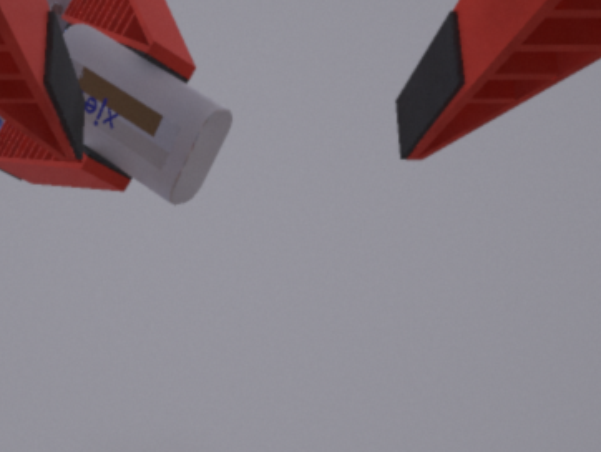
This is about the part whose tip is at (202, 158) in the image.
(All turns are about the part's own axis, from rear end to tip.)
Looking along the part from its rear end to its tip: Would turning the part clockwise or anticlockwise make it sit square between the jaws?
anticlockwise
